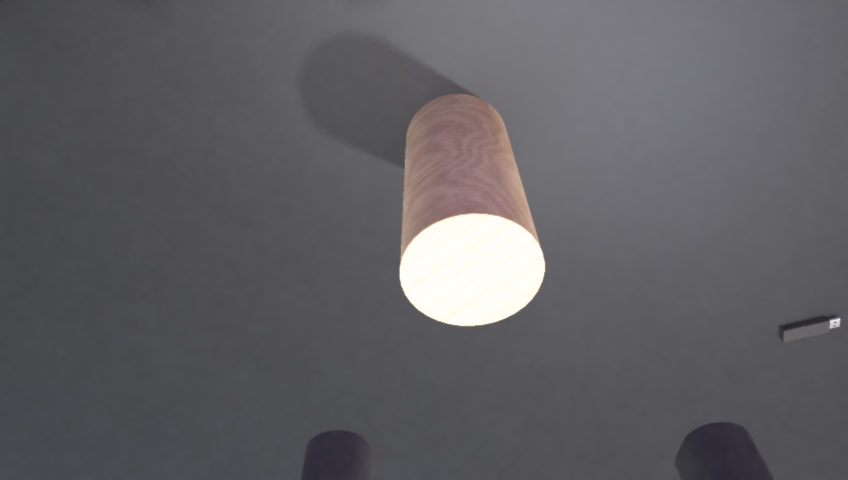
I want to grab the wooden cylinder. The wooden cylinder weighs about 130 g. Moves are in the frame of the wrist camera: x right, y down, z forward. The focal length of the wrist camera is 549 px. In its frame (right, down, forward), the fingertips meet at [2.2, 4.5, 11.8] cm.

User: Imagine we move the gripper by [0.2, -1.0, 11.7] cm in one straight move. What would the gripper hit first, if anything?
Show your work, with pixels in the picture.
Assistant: Path of the gripper's tip: [524, 451] to [478, 322]
Height above the table: 19.1 cm to 9.0 cm
Nothing is in the way.
Answer: Nothing
